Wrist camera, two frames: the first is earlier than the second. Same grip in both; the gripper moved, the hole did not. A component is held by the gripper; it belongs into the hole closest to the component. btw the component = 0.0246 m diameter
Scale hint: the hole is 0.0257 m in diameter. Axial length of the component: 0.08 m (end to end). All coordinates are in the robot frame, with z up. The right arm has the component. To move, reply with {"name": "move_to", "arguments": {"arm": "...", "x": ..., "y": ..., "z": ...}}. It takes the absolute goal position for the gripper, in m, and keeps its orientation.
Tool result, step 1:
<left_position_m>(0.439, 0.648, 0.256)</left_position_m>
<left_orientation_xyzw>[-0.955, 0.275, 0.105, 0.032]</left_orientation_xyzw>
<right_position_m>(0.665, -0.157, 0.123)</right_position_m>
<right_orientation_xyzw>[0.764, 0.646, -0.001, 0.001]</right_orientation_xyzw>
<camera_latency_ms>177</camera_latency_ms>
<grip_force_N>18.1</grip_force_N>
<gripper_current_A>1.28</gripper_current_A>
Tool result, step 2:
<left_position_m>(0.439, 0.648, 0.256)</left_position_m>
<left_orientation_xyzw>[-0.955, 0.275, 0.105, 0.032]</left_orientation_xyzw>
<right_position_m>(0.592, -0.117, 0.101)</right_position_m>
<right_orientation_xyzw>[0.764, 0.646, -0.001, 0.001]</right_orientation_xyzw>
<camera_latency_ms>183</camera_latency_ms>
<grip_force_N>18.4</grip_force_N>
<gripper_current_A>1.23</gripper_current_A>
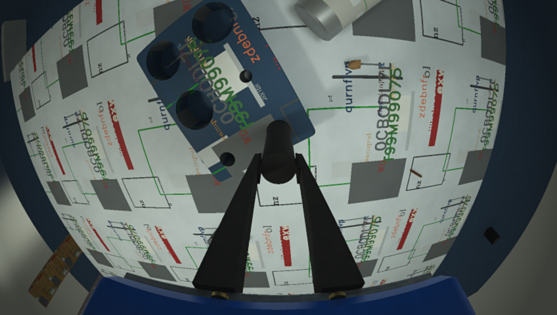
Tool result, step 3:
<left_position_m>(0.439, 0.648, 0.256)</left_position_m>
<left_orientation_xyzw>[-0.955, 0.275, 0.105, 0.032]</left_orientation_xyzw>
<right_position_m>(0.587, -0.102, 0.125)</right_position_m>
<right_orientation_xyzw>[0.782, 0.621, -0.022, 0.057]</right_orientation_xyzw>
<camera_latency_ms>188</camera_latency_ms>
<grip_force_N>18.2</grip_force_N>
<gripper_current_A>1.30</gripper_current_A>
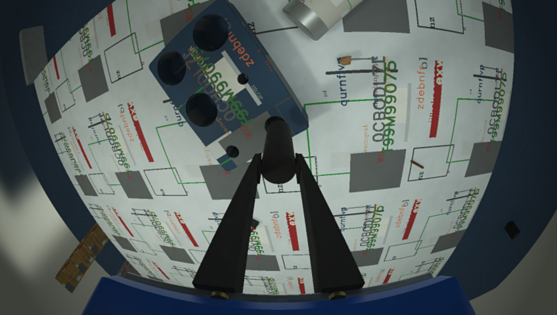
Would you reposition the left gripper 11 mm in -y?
{"name": "move_to", "arguments": {"arm": "left", "x": 0.439, "y": 0.637, "z": 0.256}}
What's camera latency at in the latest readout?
188 ms
